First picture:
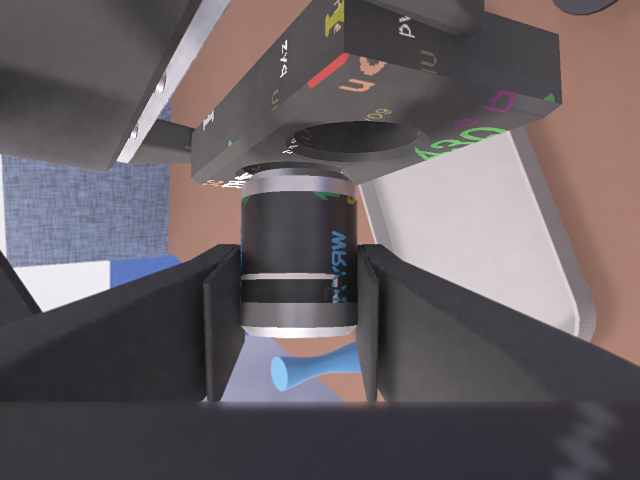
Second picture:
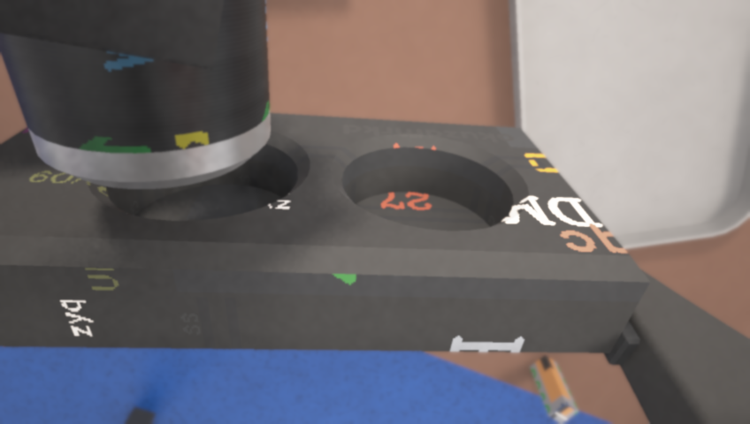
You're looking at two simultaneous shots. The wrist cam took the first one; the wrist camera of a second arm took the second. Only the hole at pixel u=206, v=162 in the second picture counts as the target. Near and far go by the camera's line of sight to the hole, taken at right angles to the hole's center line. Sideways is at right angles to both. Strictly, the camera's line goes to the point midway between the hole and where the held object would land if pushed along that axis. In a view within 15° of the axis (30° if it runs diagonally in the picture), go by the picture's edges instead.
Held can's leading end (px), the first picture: [299, 179]
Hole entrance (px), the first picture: [356, 144]
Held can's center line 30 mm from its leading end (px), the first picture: [299, 314]
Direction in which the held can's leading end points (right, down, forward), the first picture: [0.00, -0.99, 0.10]
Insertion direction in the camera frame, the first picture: [0.00, -0.99, 0.11]
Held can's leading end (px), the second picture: [165, 145]
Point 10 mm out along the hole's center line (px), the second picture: [198, 103]
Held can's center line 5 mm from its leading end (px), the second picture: [158, 106]
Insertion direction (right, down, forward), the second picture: [-0.09, 0.83, 0.54]
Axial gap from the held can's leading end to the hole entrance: 9.9 mm
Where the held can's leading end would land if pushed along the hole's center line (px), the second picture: [178, 212]
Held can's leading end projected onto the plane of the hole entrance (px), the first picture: [299, 135]
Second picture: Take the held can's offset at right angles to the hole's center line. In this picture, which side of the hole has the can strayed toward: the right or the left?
It has strayed toward the left.
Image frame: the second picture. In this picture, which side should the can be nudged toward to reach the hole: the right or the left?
It should be nudged toward the right.
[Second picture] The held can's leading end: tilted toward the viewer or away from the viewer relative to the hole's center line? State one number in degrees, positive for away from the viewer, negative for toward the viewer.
0
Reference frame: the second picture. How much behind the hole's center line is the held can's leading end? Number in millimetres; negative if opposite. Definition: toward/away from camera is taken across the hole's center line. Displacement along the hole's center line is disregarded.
-14.0
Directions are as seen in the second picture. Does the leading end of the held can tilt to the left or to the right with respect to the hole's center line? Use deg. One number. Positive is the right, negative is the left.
0
